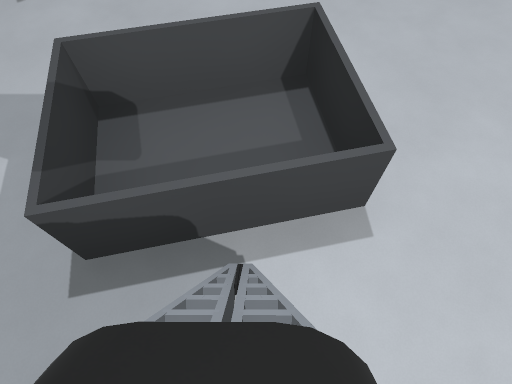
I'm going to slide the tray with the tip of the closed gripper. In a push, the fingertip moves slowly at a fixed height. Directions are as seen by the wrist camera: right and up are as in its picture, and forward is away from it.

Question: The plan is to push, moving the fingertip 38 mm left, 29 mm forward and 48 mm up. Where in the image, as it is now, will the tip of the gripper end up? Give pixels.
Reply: [171, 166]

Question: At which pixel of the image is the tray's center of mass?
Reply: [211, 131]

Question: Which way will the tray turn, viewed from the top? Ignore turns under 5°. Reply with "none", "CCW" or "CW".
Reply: CW

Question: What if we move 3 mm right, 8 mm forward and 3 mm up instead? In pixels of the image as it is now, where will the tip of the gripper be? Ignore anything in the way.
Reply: [247, 259]
